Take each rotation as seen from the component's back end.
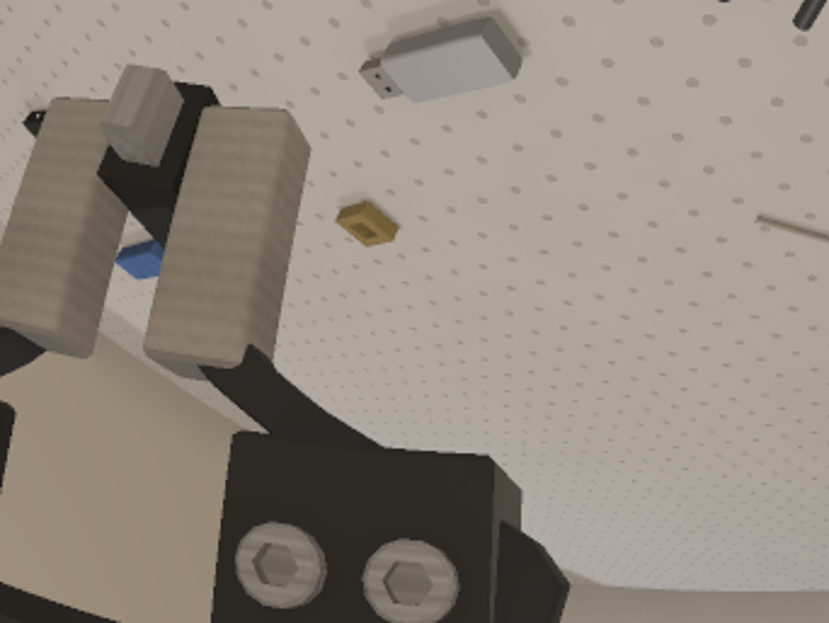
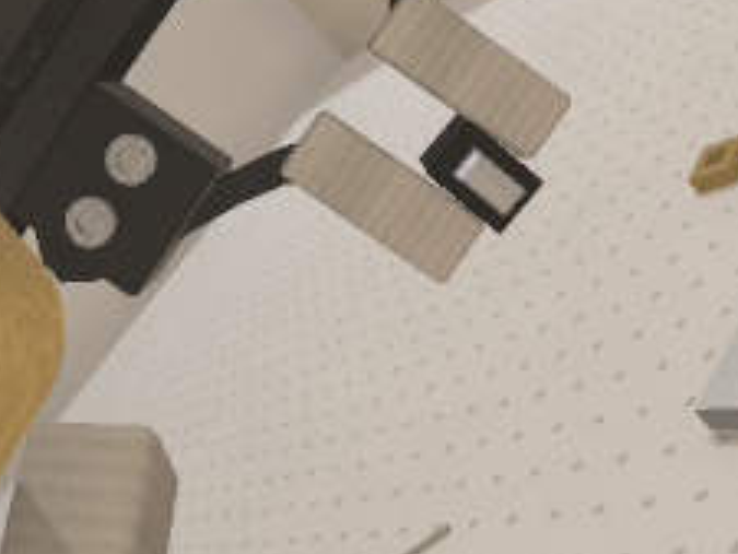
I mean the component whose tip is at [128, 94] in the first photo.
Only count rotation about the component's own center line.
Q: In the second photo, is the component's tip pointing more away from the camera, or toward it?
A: Toward

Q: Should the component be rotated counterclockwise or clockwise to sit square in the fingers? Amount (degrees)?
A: Clockwise, 4°

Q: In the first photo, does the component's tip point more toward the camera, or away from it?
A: Toward
